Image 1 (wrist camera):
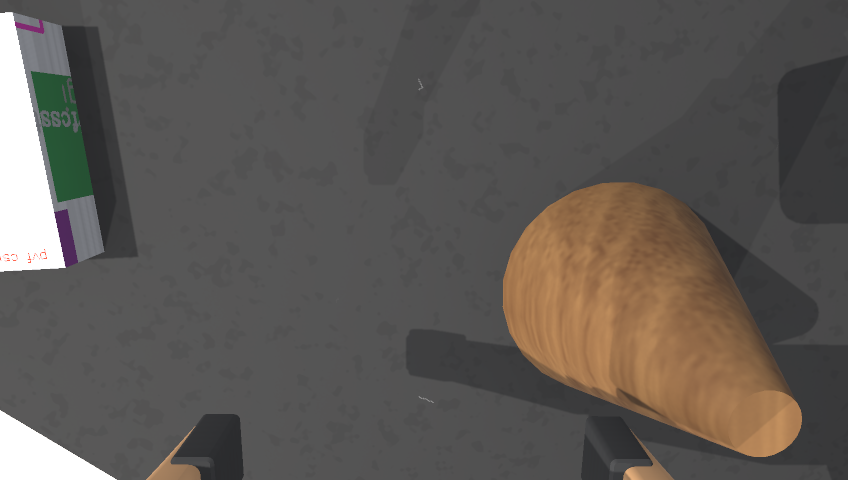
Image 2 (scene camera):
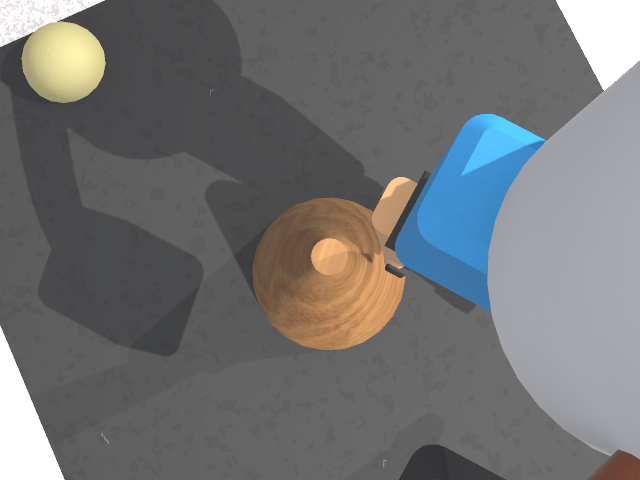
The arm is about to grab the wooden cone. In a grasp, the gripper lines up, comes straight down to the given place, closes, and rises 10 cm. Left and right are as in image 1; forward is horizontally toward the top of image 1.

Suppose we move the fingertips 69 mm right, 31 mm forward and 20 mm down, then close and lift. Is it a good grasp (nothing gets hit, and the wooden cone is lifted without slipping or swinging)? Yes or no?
No

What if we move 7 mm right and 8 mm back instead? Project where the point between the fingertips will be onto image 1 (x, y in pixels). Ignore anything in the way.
(450, 479)

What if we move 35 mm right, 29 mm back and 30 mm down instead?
(545, 477)

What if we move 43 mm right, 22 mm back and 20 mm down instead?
(588, 477)

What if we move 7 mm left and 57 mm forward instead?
(374, 161)
